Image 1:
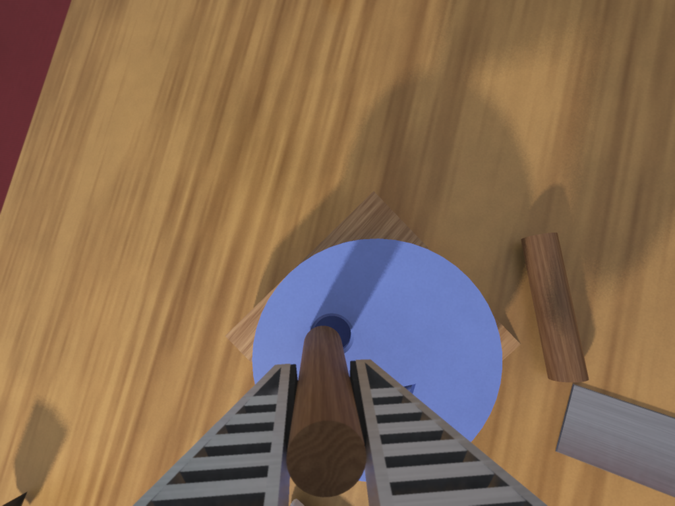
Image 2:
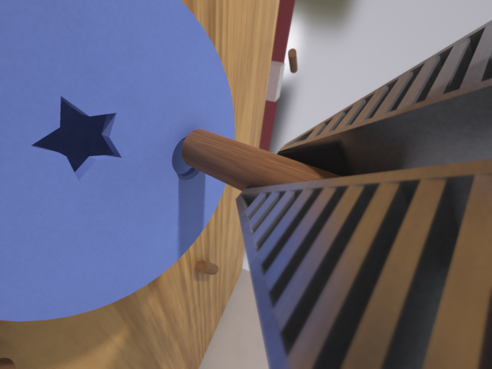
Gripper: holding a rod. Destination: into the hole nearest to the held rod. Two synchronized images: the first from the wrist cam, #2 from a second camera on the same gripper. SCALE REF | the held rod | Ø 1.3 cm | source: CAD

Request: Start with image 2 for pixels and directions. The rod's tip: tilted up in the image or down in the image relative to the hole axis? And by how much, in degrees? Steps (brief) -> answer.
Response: Tip at (197,148)
30 mm back along its center line: (273,179)
If it were straight, that would be at (278,172)
The difference has a component of 7.9 px down in the image
At about 3.74 px/mm, that's 7.9 / 3.74 = 2.1 mm
Its back end leans asin(2.1 / 30) = 4° that way, so its tip points up in the image
Answer: up, 4°
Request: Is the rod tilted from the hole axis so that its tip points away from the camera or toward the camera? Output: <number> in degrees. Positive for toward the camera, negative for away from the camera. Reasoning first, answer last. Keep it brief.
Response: Tip at (197,148)
30 mm back along its center line: (273,179)
If it were straight, that would be at (278,172)
The difference has a component of 2.5 px toward the camera
At about 1.4 px/mm, that's 2.5 / 1.4 = 1.8 mm
Its back end leans asin(1.8 / 30) = 3° that way, so its tip points away from the camera
Answer: -3
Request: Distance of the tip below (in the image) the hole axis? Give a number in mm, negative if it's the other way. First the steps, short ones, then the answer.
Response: Tip at (197,148), hole at (189,158)
Gap along the axis ≈ 2.1 mm
Pushed straight in, it lands at (193,147)
Its miss has a component of 11.8 px up in the image
Scale that way ≈ 2.96 px/mm
Offset = 11.8 / 2.96 = 4.0 mm
Answer: -4.0
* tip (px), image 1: (322,344)
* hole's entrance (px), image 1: (332,335)
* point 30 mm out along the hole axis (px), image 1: (325,371)
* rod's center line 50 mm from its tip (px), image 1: (325,435)
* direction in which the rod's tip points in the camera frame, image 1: [-0.05, -0.06, 1.00]
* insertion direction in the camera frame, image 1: [0.04, -0.06, 1.00]
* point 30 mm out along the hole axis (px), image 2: (267,184)
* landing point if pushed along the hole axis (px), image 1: (323,342)
